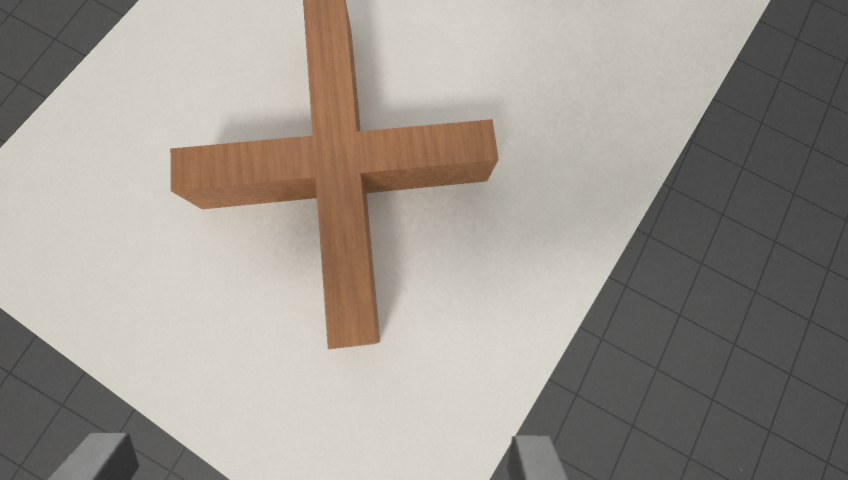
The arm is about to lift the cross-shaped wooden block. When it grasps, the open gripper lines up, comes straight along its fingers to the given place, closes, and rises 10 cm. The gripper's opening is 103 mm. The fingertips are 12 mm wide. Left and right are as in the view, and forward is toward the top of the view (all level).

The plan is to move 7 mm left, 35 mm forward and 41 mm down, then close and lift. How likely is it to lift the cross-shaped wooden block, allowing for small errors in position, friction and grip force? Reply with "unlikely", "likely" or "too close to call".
unlikely

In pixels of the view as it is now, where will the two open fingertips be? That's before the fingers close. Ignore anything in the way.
[192, 322] and [464, 326]

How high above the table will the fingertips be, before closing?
39 mm
